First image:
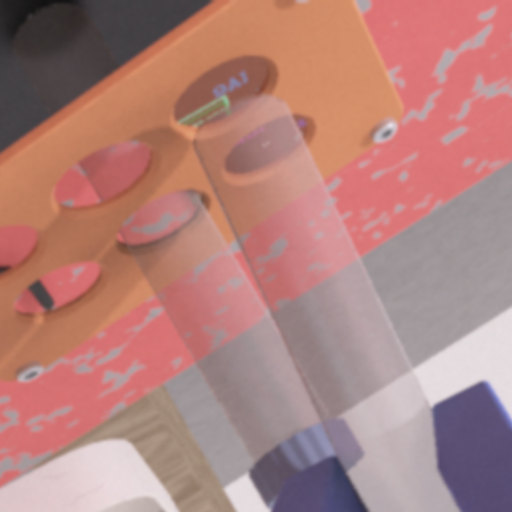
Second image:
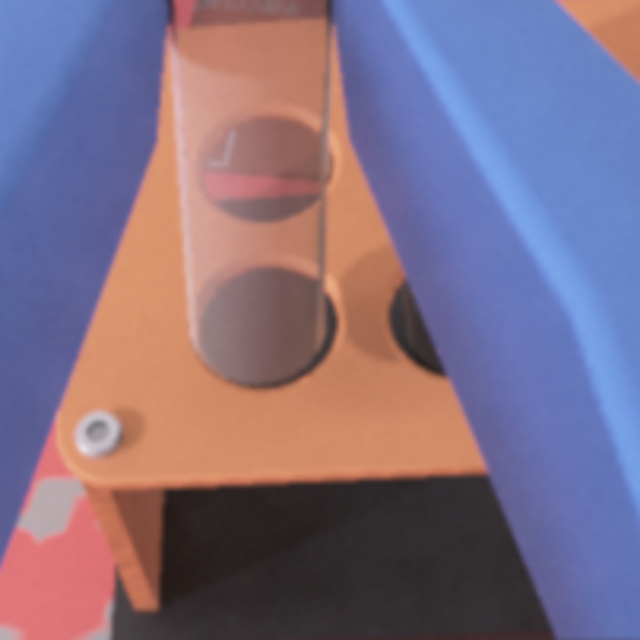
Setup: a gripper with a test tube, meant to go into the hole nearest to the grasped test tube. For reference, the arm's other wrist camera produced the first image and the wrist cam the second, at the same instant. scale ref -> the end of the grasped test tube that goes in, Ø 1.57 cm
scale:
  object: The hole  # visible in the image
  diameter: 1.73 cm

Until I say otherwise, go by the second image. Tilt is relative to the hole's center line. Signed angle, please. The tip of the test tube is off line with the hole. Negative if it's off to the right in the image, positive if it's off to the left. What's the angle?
7°

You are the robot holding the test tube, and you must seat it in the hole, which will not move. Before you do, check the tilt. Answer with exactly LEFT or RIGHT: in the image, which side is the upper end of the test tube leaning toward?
RIGHT

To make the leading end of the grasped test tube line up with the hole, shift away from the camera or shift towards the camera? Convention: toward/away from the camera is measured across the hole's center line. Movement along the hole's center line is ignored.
away

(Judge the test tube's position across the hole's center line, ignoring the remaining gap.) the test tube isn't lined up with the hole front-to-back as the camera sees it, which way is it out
forward, toward the camera

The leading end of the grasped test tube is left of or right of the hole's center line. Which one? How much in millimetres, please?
1.4 mm left

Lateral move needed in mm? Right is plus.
1.4 mm

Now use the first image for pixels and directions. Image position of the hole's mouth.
(225, 98)

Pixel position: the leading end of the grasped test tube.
(238, 122)

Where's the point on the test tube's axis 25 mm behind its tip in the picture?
(306, 267)

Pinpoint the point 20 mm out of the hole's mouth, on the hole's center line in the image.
(288, 200)

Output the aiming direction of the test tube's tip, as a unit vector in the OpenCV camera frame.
[-0.42, -0.90, 0.10]

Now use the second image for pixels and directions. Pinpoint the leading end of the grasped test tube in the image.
(257, 329)

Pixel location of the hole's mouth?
(267, 320)

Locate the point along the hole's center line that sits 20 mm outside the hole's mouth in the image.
(246, 228)

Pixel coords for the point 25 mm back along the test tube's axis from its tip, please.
(254, 198)

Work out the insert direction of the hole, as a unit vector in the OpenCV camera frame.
[0.14, 0.68, 0.72]

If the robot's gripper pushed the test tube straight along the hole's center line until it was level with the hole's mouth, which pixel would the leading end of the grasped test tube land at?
(264, 362)

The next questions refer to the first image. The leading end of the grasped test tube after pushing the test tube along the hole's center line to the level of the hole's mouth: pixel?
(214, 83)

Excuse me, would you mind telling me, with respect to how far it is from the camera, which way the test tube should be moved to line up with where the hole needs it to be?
Farther from the camera

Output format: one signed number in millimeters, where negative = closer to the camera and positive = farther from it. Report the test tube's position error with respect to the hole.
-5.6

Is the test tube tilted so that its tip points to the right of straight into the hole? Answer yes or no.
yes

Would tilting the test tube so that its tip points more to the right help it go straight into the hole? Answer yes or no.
no
